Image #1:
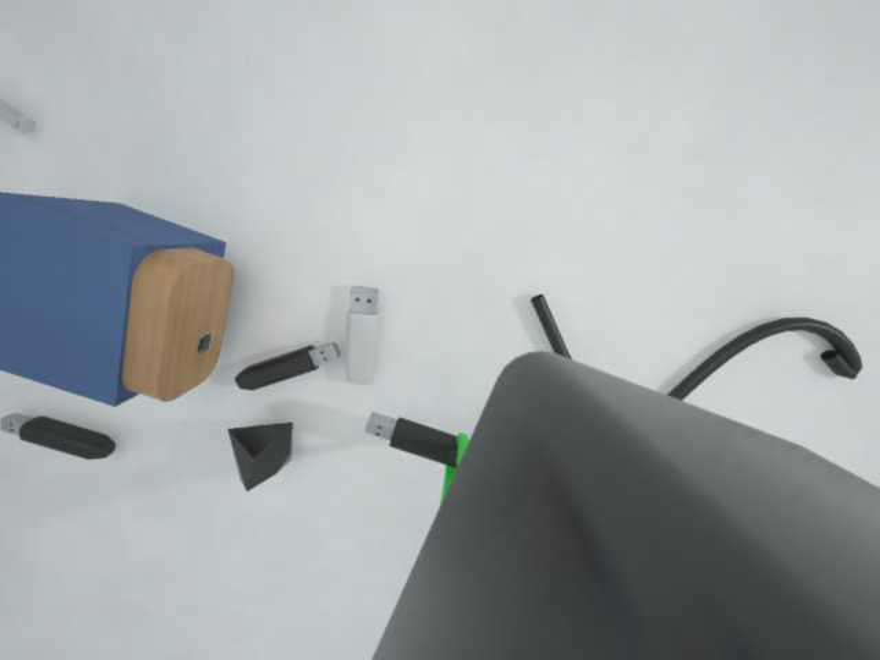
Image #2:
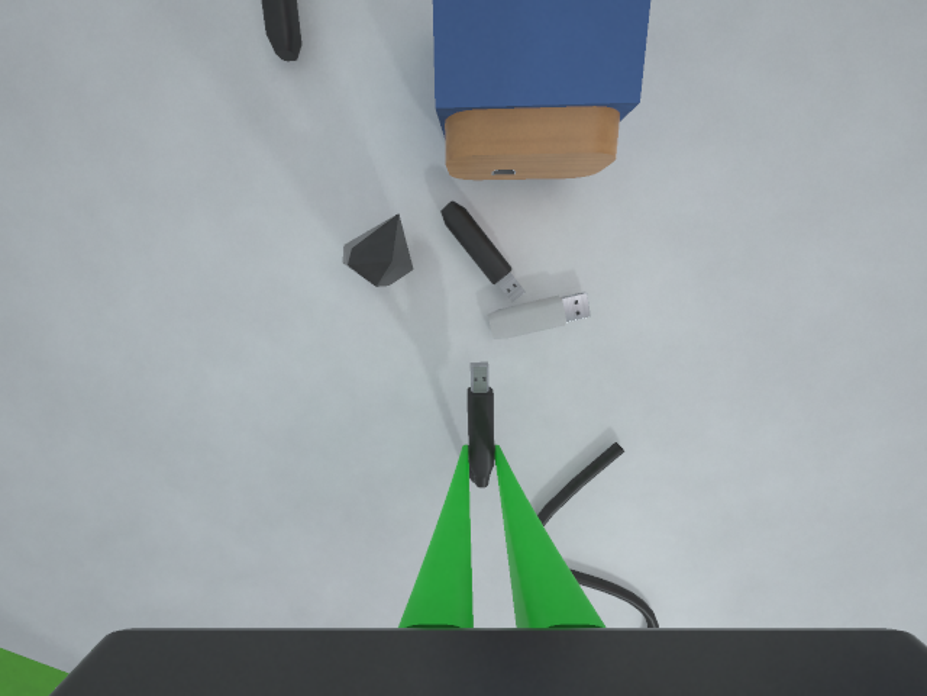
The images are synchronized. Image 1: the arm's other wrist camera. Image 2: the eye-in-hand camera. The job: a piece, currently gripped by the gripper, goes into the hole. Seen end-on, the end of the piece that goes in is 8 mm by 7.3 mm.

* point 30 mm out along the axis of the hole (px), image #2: (502, 252)
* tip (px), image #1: (368, 422)
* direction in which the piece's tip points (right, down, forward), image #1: [-0.94, -0.32, -0.04]
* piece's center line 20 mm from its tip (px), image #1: (410, 436)
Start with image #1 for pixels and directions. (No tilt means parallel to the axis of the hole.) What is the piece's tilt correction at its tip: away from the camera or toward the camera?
The tip needs 2.2° toward the camera.
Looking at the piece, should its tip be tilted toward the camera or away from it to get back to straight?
toward
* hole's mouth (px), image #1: (204, 343)
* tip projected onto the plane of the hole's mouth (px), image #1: (195, 364)
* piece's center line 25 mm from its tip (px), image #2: (480, 417)
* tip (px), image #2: (479, 364)
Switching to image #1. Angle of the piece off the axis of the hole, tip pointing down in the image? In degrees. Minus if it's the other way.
0.4
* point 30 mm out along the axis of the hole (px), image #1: (272, 366)
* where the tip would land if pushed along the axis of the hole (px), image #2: (480, 170)
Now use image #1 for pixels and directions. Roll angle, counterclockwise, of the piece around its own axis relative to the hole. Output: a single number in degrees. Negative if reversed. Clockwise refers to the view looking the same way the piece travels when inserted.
-2.9
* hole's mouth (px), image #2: (503, 172)
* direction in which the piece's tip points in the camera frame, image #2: [-0.03, -0.98, -0.21]
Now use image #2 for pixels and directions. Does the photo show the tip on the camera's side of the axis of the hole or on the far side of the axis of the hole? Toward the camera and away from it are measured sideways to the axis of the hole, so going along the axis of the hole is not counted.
camera's side
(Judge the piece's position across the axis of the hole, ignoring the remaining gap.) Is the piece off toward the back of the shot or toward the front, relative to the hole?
Toward the front
